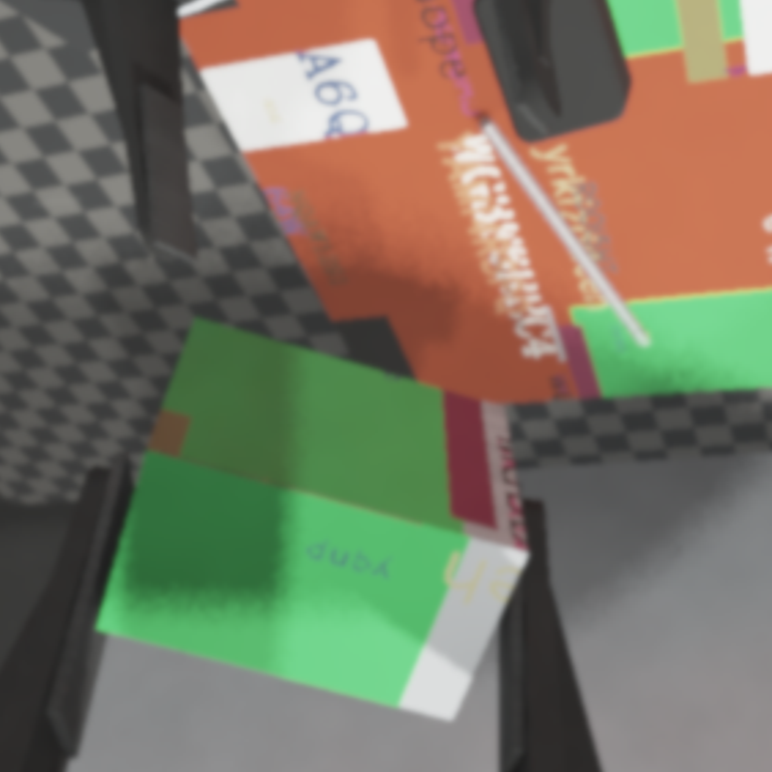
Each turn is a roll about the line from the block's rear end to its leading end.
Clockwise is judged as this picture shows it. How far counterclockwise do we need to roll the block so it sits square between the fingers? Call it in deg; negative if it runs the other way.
14.4
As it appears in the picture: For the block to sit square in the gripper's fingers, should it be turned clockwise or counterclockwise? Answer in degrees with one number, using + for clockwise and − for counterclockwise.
-14.4
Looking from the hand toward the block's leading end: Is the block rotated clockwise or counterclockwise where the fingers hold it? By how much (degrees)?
Clockwise, 14.4°
